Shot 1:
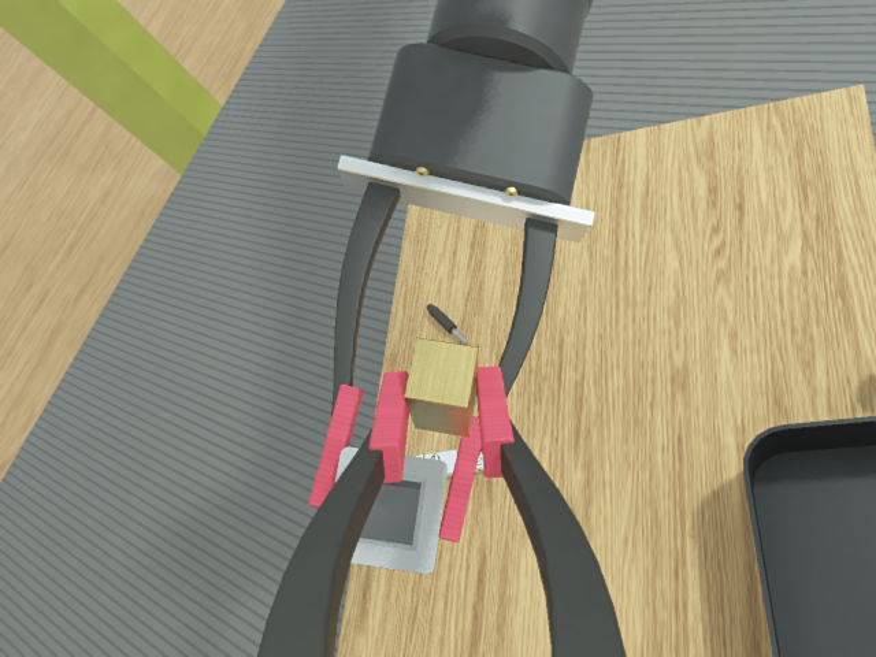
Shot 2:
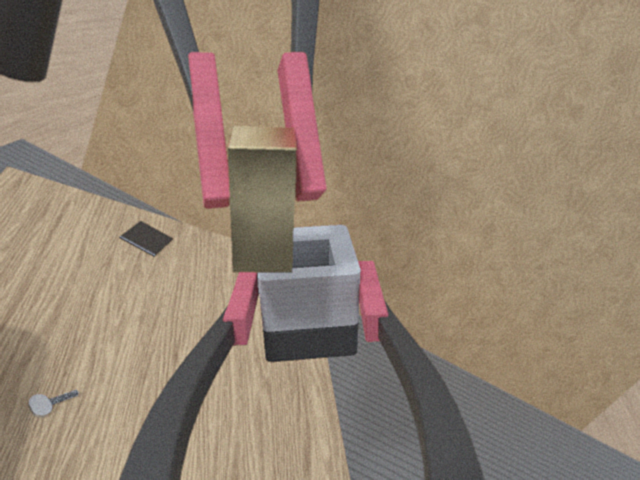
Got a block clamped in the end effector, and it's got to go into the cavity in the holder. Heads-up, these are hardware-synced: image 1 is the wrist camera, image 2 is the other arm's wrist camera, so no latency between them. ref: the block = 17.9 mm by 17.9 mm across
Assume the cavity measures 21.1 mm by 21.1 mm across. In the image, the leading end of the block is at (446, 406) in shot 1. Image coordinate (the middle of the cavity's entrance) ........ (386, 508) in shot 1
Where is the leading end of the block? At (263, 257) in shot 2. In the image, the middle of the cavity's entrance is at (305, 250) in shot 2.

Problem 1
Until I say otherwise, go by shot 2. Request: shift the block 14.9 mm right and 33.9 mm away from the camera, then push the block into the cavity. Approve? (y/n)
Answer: No. Swing the block's rear end 4 deg left, pivoting on its leading end. Turn it 2 deg counterclockwise, as seen from its rear end. Then make that move, and push it straight in.

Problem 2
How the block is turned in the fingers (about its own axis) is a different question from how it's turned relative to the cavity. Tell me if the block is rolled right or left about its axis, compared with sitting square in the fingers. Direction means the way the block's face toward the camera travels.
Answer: Left
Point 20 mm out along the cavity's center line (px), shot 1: (382, 502)
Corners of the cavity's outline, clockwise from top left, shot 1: (361, 473), (421, 482), (412, 545), (350, 536)
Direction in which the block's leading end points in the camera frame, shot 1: [0.05, 0.35, 0.94]
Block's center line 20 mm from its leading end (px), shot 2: (263, 200)
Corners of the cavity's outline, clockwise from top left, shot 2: (278, 238), (329, 235), (335, 263), (280, 266)
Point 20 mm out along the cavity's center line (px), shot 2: (304, 204)
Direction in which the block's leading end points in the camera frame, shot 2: [-0.05, 0.86, 0.50]
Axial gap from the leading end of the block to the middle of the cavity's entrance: 19.0 mm
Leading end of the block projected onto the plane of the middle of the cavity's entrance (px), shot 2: (267, 305)
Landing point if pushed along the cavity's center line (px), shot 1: (445, 419)

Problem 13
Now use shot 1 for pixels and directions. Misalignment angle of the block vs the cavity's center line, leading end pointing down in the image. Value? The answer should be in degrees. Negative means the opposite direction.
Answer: 1
